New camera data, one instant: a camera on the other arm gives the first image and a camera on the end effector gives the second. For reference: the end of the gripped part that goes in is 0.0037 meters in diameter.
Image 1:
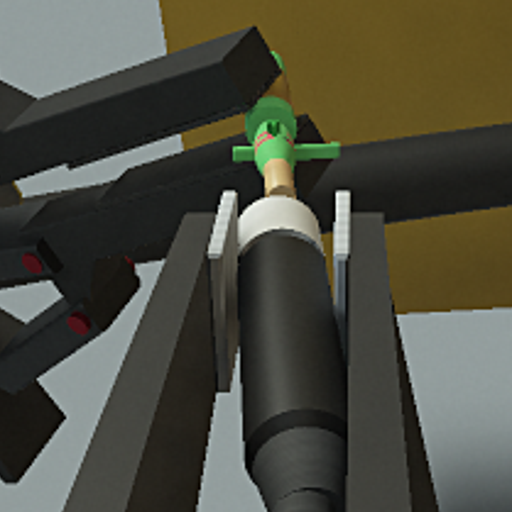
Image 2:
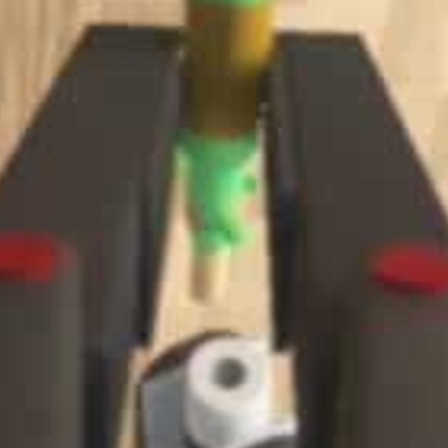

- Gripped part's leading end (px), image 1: (281, 198)
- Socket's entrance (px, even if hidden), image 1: (277, 233)
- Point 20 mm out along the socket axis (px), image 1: (270, 167)
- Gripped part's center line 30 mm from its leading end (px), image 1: (269, 115)
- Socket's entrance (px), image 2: (228, 373)
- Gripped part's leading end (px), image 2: (206, 291)
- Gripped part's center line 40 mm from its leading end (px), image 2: (228, 17)
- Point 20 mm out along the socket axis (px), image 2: (235, 266)
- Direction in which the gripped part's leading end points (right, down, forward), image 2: [-0.07, 0.72, 0.69]
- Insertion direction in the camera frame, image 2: [-0.04, 0.72, 0.69]
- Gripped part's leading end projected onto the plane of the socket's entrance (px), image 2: (202, 373)
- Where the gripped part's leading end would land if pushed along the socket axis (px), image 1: (288, 253)
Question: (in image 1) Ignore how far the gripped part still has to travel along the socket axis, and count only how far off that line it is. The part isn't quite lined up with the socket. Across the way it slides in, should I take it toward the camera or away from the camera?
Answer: toward
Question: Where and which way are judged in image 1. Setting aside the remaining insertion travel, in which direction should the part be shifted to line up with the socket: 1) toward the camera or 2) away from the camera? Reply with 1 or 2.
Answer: 1
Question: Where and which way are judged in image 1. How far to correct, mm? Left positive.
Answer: 1.0 mm
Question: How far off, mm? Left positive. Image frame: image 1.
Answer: -1.0 mm
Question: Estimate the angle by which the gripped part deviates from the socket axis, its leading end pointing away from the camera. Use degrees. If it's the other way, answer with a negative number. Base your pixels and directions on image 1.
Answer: 1.2
